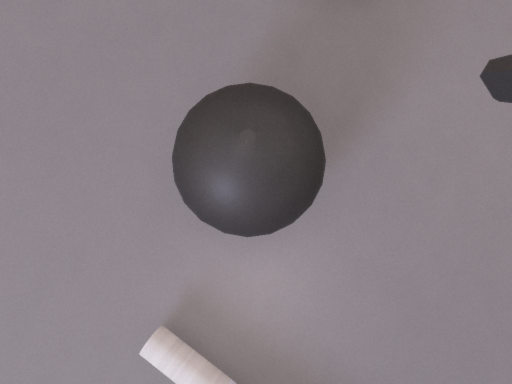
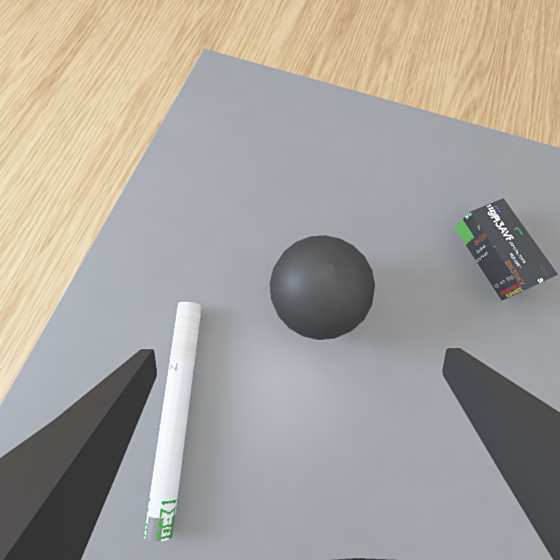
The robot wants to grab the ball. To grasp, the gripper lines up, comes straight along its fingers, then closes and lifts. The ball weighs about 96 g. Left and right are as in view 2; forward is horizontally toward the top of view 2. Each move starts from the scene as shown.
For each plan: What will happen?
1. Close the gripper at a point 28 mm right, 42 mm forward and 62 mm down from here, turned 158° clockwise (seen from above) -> It slips out of the fingers as they lift.
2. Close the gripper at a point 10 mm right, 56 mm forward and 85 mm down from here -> It's held firmly, and lifts cleanly.
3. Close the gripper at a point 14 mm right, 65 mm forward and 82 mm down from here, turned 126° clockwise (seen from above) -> It's held firmly, and lifts cleanly.
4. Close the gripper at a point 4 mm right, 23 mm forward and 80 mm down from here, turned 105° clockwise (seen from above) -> A finger hits the ball on the way in.
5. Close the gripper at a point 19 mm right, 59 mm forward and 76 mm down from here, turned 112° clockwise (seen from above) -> It's held firmly, and lifts cleanly.
